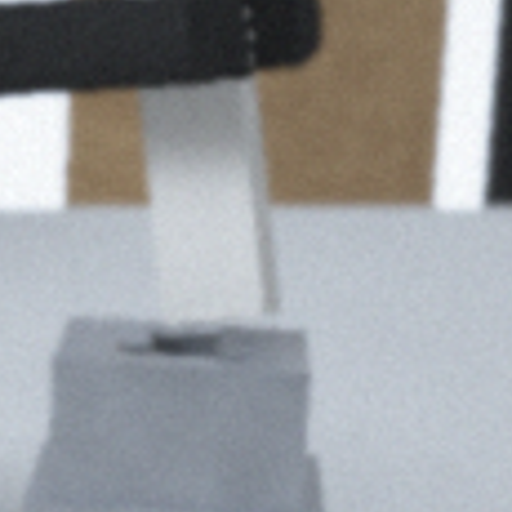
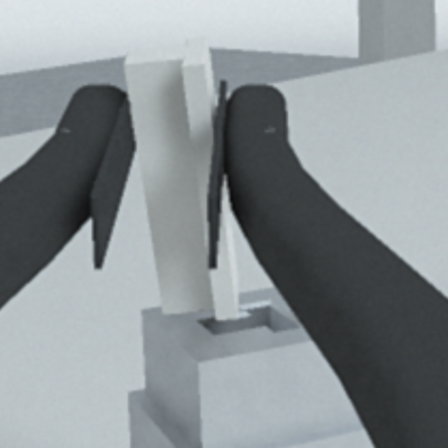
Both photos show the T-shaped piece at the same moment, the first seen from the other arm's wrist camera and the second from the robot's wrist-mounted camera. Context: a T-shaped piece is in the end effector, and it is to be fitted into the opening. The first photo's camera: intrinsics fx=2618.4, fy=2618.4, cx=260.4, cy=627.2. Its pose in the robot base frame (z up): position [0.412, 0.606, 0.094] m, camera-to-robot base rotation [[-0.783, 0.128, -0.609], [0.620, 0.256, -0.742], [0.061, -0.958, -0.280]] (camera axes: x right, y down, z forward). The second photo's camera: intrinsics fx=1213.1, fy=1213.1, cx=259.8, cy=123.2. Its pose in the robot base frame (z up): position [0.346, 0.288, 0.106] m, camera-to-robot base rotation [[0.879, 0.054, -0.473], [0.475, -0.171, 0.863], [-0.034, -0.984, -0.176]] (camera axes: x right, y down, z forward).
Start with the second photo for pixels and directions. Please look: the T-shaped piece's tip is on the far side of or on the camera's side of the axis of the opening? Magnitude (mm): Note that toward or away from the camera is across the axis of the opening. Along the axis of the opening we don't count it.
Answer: Far side, 2.6 mm
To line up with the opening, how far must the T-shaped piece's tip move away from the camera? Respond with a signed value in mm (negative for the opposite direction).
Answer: -2.6
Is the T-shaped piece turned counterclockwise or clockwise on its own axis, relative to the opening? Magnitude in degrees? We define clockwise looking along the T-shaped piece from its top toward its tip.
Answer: Clockwise, 24 degrees
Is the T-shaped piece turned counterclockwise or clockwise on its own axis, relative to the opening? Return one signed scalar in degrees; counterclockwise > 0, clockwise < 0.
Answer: -24
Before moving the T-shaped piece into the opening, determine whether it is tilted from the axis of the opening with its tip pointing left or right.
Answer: Right
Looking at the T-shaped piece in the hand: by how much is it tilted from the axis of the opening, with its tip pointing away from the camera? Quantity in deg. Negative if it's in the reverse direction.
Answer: 12
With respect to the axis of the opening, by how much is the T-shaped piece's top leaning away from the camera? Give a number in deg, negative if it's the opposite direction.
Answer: -12
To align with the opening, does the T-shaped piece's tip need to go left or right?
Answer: Right
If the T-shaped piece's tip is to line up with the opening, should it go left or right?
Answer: Right
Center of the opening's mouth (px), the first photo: (184, 343)
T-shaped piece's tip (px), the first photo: (237, 318)
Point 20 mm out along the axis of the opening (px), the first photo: (196, 118)
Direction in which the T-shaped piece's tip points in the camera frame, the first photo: [0.11, 0.99, 0.13]
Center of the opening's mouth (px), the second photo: (247, 320)
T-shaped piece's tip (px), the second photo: (201, 303)
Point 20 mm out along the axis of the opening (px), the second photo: (242, 171)
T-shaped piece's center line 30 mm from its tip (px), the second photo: (171, 94)
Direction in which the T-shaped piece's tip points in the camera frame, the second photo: [0.10, 0.92, 0.38]
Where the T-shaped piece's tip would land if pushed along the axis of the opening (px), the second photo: (201, 315)
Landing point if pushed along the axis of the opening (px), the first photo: (236, 337)
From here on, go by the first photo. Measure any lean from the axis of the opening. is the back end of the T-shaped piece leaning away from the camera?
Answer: yes
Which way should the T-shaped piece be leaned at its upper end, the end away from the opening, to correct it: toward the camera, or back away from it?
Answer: Toward the camera
